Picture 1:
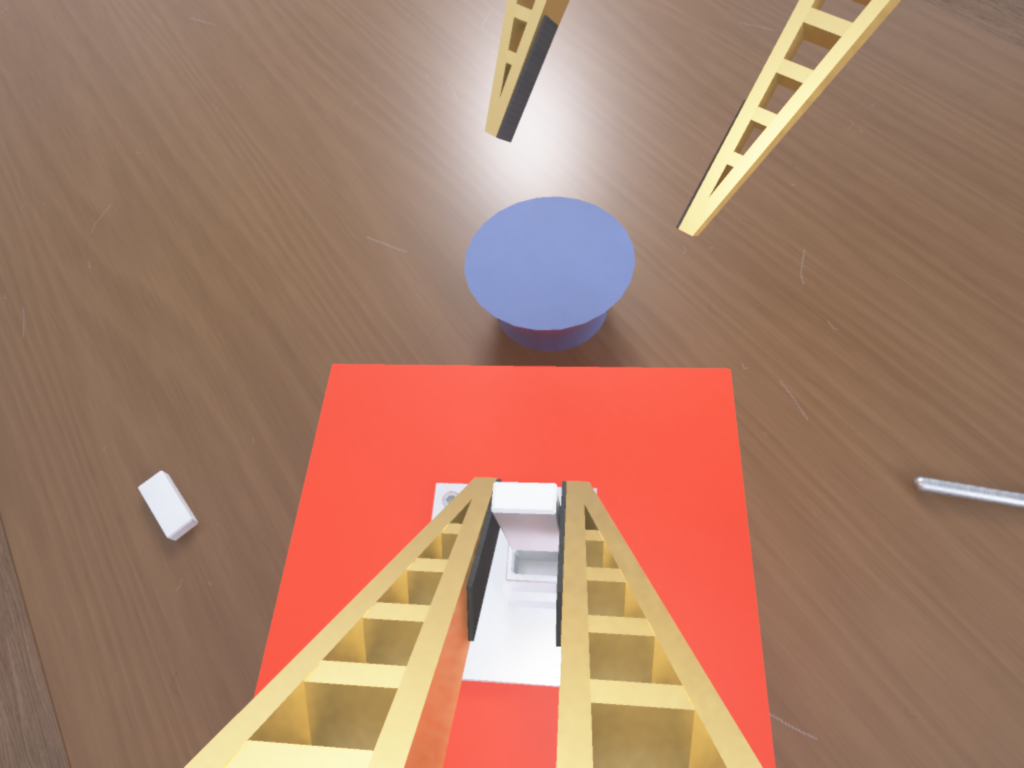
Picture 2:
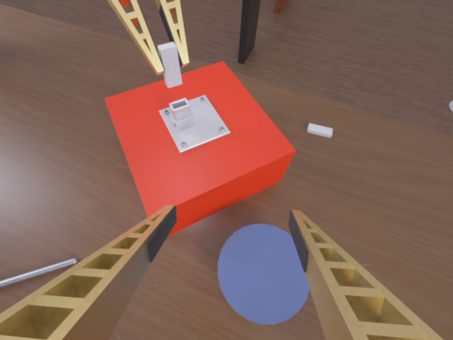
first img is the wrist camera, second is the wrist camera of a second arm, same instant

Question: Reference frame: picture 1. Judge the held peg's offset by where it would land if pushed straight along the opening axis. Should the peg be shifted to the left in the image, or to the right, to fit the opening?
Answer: It should be shifted to the left.
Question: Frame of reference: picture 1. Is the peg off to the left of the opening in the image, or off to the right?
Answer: It's off to the right.
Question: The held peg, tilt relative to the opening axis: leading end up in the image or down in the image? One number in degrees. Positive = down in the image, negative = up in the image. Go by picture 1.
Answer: -1
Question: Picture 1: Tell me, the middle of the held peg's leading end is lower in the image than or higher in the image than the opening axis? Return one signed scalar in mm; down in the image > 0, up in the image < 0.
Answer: -0.4
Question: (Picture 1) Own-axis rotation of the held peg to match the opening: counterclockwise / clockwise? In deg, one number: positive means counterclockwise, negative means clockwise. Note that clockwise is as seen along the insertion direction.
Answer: 0
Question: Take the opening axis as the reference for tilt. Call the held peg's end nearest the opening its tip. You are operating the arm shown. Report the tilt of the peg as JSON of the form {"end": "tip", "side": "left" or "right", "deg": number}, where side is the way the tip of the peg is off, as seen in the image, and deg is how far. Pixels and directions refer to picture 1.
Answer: {"end": "tip", "side": "right", "deg": 2}
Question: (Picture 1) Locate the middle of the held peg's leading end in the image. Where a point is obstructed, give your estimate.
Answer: [537, 538]
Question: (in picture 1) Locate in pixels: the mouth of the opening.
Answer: [537, 562]
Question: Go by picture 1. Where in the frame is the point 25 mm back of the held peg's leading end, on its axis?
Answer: [525, 502]
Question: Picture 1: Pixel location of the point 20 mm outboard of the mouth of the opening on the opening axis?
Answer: [532, 539]
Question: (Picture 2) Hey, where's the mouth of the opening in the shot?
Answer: [179, 103]
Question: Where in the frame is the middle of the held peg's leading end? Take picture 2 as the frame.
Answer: [174, 84]
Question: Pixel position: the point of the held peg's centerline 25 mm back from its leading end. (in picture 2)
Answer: [167, 50]
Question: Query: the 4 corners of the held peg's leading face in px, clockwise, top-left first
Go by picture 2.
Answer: [166, 84], [179, 80], [181, 84], [168, 88]
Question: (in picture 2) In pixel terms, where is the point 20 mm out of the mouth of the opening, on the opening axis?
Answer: [175, 82]
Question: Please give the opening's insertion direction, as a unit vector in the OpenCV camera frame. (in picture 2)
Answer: [-0.02, 0.49, 0.87]
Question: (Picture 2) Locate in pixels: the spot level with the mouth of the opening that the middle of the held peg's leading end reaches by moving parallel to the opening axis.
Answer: [178, 104]
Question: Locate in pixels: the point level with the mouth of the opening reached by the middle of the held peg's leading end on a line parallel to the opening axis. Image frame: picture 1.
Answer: [542, 560]
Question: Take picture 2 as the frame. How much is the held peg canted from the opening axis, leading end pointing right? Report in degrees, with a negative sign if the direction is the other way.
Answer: -1
